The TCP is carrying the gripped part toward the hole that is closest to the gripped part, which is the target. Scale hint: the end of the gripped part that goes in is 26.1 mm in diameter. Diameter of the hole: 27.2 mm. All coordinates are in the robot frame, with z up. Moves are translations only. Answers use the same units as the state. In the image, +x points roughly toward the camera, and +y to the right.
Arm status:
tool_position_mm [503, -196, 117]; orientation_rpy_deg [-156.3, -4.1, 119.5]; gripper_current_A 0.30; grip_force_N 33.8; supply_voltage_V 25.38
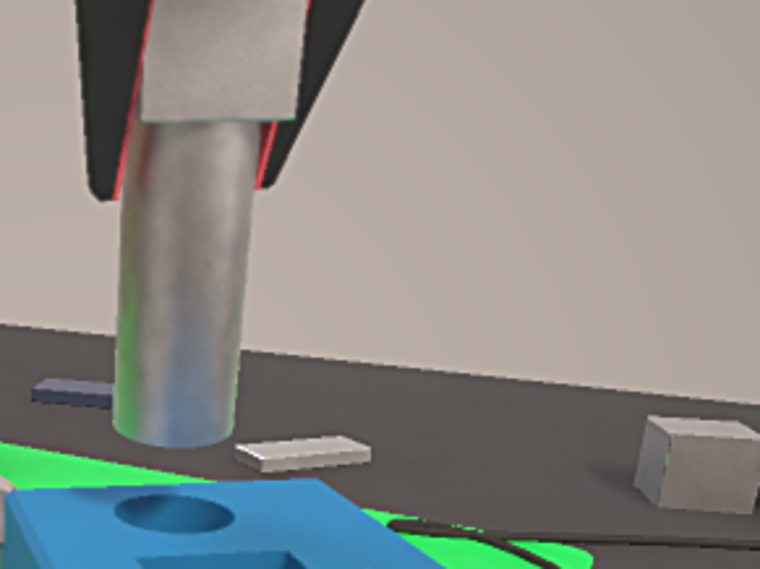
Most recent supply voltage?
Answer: 25.38 V
